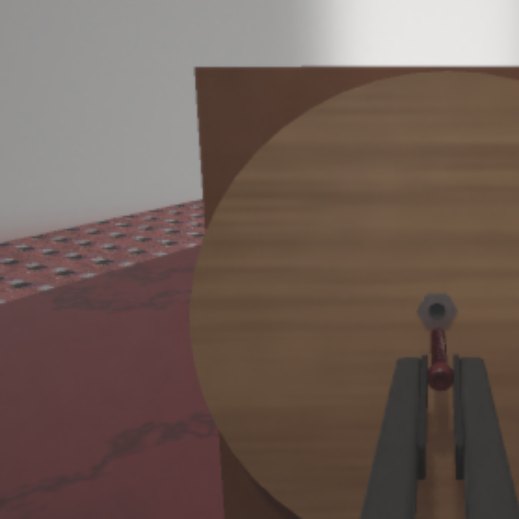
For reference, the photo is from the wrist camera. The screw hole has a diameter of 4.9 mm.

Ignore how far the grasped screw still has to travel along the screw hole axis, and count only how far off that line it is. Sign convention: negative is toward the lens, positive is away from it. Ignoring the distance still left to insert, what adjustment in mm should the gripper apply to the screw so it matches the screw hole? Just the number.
-2.6
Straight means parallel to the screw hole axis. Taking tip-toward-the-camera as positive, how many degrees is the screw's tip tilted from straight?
8.6 degrees
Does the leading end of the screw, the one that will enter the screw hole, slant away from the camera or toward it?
toward
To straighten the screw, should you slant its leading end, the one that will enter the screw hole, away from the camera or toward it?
away
